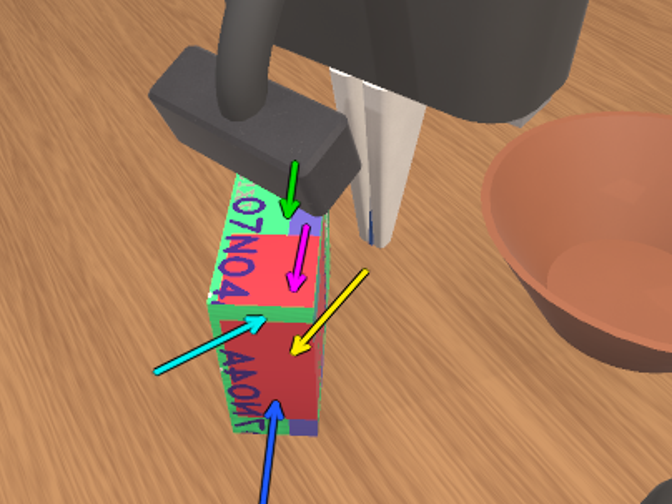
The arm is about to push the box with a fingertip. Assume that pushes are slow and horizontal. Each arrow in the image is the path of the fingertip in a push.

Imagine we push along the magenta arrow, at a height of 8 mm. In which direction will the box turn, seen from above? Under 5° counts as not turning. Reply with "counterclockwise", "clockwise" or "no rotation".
no rotation

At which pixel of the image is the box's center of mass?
(281, 286)

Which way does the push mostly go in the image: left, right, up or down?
down

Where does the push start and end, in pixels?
From (306, 226) to (293, 289)
